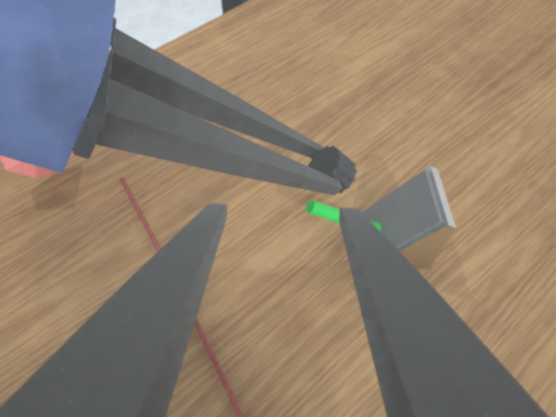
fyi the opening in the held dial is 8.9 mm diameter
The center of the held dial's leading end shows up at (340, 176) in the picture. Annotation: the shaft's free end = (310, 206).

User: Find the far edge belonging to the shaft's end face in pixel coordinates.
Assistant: (306, 204)
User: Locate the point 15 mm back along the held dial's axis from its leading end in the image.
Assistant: (324, 164)
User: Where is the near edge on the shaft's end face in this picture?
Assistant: (313, 208)
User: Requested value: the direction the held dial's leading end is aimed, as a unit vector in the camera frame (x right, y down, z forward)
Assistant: [0.66, 0.41, 0.63]
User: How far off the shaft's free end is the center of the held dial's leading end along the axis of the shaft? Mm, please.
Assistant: 3.2 mm
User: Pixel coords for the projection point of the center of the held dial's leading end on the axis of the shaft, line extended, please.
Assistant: (305, 205)
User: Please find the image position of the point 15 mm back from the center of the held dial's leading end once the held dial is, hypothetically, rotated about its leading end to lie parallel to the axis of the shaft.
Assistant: (319, 168)
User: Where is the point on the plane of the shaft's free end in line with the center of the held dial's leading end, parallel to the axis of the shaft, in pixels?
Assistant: (344, 178)
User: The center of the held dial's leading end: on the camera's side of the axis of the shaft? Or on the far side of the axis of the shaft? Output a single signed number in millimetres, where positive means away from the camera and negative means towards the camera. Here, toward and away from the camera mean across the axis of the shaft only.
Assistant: -22.7
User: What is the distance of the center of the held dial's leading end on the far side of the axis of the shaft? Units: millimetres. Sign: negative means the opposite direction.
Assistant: -22.7
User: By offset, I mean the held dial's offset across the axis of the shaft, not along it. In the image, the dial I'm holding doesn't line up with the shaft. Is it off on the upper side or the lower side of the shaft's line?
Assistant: upper
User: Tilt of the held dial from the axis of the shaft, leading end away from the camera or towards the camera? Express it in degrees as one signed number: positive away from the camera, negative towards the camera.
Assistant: 8
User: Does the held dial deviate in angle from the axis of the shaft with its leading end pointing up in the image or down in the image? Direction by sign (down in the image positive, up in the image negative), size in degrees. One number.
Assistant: 11
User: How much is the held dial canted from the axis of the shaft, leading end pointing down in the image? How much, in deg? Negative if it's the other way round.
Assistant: 11
